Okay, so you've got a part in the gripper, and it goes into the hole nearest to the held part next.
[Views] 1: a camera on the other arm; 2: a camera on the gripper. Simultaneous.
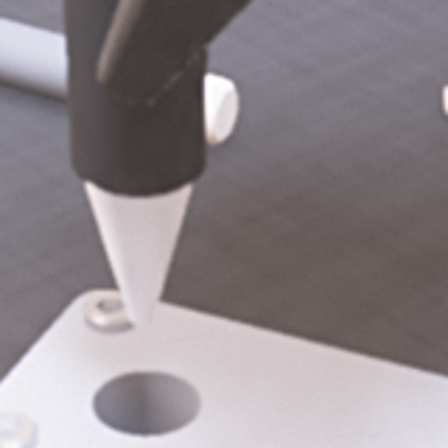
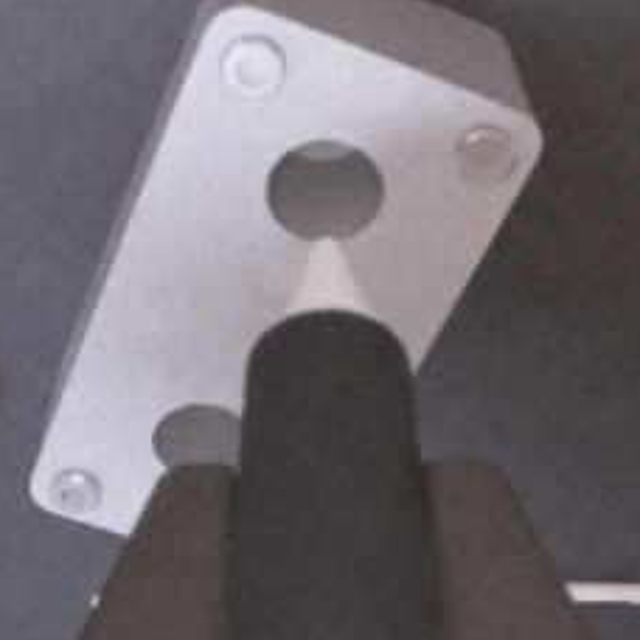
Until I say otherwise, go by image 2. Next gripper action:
It's lined up and straight, so slide it straight in.
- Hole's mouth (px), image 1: [146, 403]
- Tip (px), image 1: [141, 319]
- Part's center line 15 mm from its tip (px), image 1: [139, 202]
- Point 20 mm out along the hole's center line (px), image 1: [144, 255]
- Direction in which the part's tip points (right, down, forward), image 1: [-0.10, 0.78, 0.62]
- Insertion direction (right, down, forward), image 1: [-0.10, 0.78, 0.62]
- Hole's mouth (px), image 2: [324, 192]
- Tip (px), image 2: [326, 248]
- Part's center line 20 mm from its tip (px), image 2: [328, 375]
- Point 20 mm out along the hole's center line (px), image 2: [327, 300]
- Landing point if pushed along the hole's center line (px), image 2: [324, 189]
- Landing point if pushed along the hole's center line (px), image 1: [143, 403]
